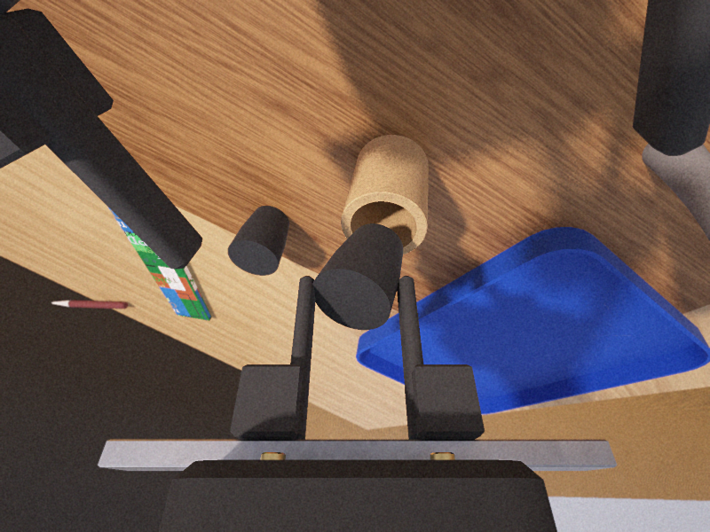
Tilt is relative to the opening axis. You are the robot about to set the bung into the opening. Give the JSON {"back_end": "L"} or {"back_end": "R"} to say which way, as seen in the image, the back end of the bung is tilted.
{"back_end": "L"}
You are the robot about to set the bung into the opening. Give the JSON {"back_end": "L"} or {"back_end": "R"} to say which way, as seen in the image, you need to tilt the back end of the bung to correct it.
{"back_end": "R"}
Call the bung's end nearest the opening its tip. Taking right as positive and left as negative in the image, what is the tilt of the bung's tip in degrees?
11°
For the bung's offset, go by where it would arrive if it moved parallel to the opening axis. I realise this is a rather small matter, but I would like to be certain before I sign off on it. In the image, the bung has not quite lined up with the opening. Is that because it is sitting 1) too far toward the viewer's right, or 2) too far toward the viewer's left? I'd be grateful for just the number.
2
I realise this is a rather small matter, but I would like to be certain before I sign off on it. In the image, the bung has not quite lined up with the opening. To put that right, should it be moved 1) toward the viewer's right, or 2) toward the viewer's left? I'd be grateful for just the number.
1
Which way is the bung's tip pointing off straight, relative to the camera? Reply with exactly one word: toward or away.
away
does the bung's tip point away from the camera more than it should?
yes
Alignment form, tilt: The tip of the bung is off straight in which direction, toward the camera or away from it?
The tip is off straight by 8° away from the camera.
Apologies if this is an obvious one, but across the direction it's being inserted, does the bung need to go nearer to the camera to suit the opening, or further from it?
nearer
